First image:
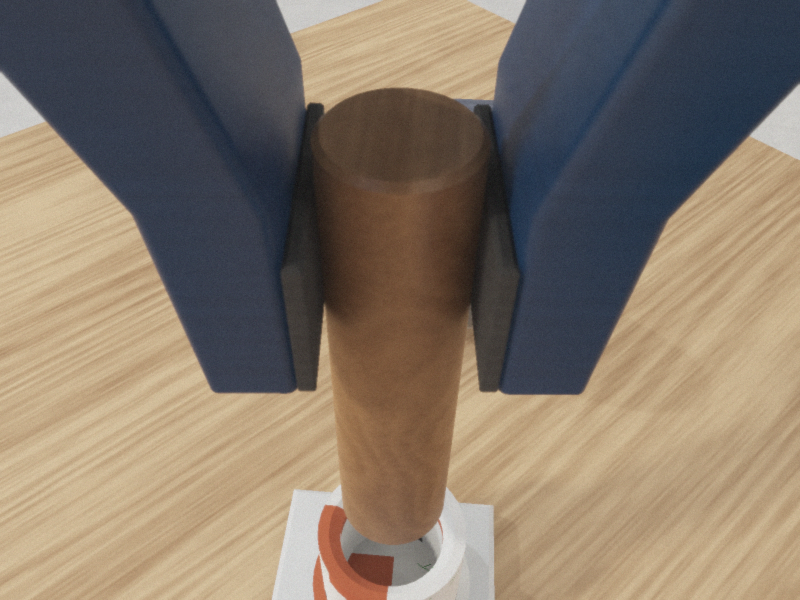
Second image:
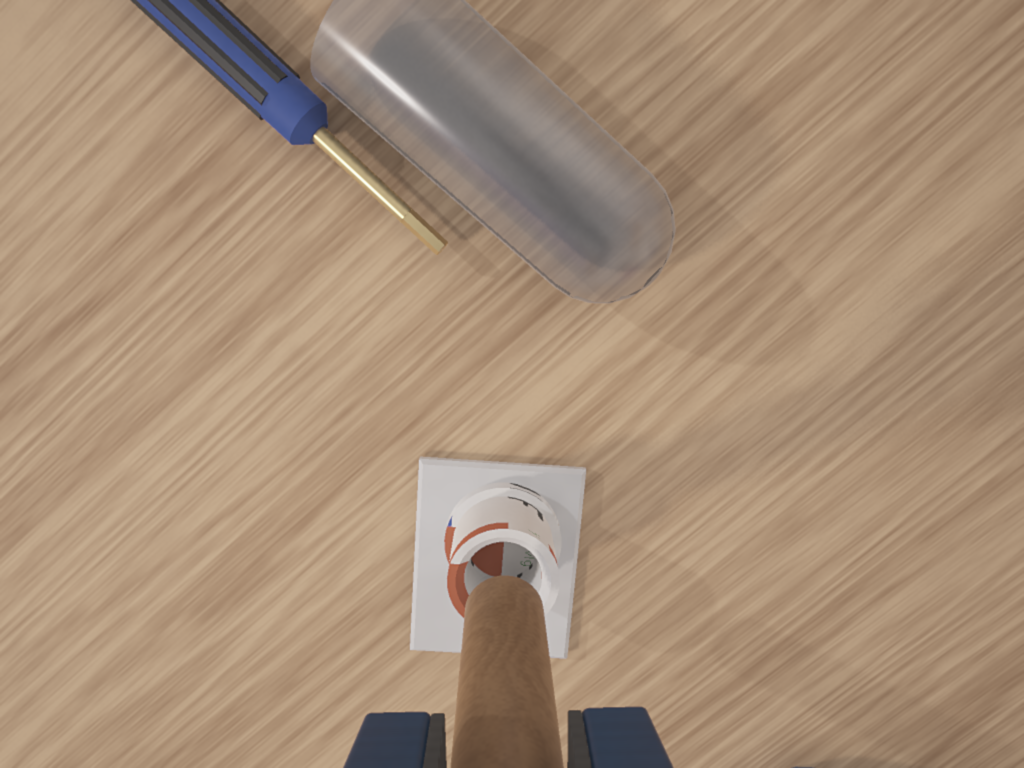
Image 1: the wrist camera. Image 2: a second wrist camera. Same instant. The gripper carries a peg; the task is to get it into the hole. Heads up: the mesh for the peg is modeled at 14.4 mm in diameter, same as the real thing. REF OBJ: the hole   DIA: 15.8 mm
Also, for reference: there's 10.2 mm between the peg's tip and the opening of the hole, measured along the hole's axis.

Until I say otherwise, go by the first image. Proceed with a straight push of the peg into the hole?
Yes. It's lined up and straight, so slide it straight in.
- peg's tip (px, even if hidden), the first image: [393, 497]
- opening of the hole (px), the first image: [392, 530]
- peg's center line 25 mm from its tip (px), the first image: [395, 394]
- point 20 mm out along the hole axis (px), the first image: [393, 460]
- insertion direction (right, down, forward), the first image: [-0.01, 0.69, 0.72]
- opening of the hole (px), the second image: [503, 582]
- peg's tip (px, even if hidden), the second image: [504, 609]
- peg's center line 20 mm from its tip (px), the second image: [505, 680]
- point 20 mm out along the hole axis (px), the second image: [504, 640]
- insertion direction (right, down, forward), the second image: [-0.02, -0.19, 0.98]
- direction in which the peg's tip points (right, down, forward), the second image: [-0.02, -0.20, 0.98]
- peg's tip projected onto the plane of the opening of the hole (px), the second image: [503, 582]
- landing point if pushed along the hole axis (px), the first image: [392, 530]
